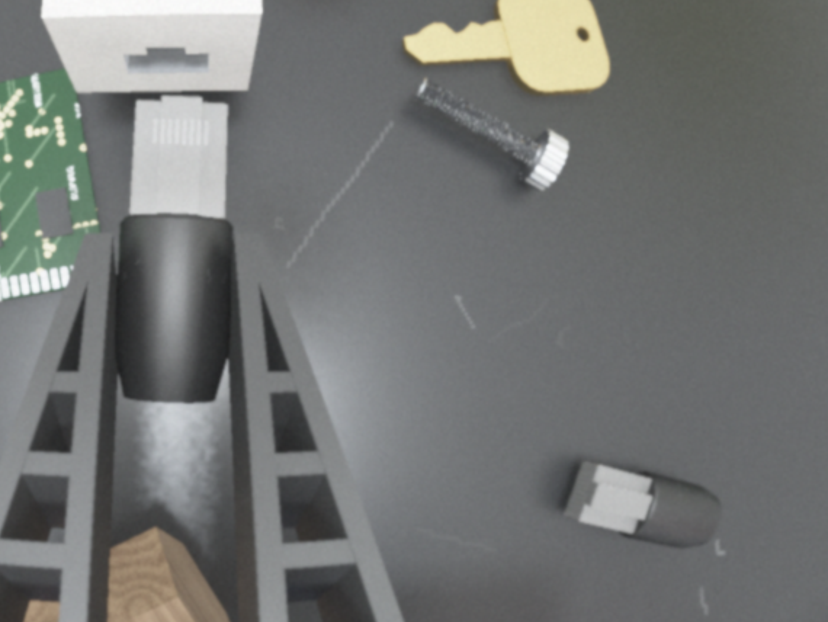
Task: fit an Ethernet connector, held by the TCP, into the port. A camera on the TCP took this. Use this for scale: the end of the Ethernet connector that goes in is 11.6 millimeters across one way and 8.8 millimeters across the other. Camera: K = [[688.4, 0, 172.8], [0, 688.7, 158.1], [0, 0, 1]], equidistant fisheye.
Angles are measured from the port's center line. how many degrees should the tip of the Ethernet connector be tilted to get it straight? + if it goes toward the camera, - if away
-2°
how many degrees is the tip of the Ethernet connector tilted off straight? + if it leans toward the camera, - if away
+2°
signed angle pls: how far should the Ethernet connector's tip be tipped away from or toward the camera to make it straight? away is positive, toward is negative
+2°
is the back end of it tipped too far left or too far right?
left
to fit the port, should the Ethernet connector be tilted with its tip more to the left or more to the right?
left
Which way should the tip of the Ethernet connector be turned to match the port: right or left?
Left
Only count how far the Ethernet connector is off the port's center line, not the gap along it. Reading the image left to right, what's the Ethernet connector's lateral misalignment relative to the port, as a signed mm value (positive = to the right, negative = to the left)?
+2.0 mm
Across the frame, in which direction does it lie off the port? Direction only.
right
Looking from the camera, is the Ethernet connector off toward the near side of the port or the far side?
Near side
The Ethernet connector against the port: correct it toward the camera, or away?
away
